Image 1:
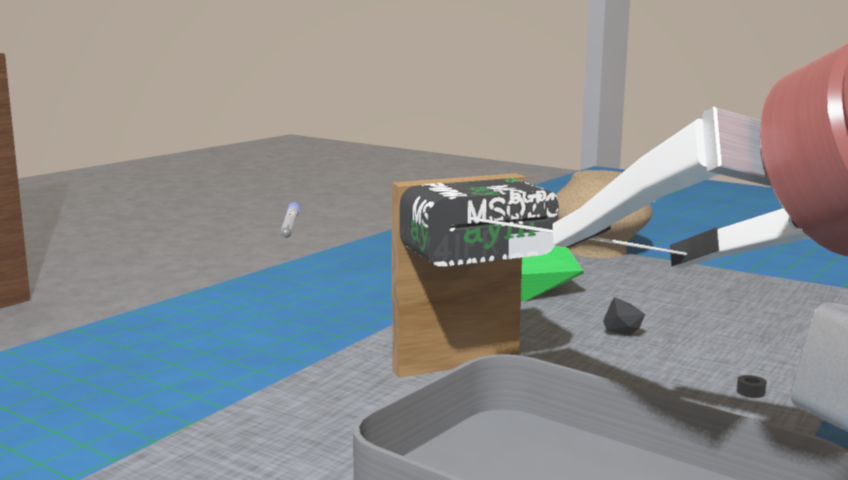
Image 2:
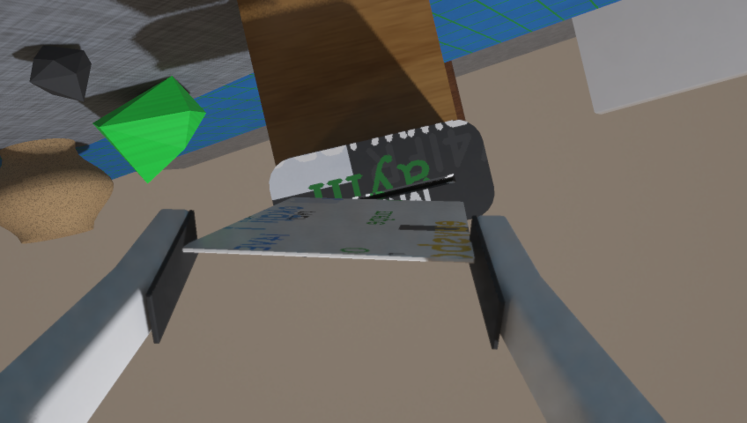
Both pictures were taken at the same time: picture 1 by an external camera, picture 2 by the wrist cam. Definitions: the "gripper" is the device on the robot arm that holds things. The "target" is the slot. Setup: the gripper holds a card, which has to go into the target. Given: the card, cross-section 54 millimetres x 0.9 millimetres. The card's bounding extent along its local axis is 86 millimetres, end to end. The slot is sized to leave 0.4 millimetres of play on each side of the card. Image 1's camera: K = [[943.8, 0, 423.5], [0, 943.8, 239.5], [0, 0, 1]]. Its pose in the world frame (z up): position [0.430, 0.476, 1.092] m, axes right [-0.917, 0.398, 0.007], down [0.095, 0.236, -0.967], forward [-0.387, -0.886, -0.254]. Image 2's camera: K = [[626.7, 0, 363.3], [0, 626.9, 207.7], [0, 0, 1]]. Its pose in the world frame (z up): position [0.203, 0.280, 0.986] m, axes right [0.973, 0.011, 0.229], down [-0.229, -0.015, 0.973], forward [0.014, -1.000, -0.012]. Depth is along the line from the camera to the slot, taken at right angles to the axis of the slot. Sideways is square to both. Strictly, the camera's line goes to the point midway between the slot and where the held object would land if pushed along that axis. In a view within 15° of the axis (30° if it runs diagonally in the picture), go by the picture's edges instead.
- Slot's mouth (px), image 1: (500, 222)
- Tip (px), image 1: (513, 225)
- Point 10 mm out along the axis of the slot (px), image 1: (510, 227)
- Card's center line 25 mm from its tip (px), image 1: (547, 231)
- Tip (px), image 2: (376, 200)
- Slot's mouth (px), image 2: (374, 197)
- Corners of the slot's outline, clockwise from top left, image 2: (296, 212), (450, 176), (451, 181), (297, 217)
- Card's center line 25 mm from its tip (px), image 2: (366, 211)
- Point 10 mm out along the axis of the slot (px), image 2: (375, 196)
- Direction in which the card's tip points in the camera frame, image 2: [0.13, -0.13, 0.98]
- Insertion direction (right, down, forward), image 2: [-0.01, 0.02, 1.00]
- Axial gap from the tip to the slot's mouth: 13.7 mm
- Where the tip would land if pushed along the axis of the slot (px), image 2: (375, 201)
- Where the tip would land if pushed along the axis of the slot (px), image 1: (500, 219)
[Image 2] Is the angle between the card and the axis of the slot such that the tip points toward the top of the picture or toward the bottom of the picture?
Up
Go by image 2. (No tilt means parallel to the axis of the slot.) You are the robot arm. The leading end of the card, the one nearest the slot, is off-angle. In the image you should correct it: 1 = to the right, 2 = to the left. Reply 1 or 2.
2
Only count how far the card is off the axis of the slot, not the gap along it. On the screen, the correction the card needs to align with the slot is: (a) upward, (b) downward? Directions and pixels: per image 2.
(a) upward
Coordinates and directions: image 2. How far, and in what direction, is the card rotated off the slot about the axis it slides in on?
14.4 degrees clockwise
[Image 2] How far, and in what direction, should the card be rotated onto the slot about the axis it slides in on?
14.4 degrees counterclockwise
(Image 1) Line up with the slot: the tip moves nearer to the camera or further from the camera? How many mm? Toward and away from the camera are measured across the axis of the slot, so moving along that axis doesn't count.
Further, 0.7 mm
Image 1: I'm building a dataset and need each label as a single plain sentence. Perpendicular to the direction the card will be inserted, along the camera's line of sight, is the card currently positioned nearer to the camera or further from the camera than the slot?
It is positioned nearer to the camera.
